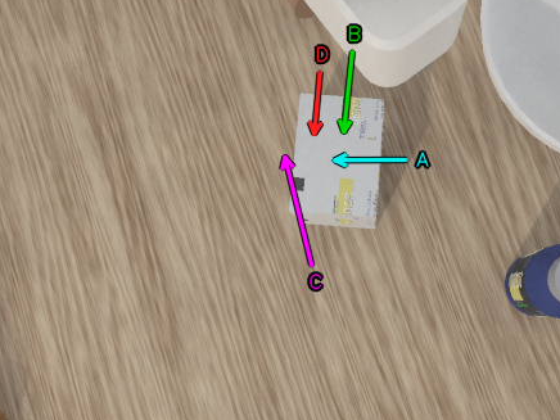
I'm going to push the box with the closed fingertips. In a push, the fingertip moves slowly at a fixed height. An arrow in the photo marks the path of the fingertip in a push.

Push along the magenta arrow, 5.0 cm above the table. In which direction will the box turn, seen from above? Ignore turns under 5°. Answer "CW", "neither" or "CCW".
CW
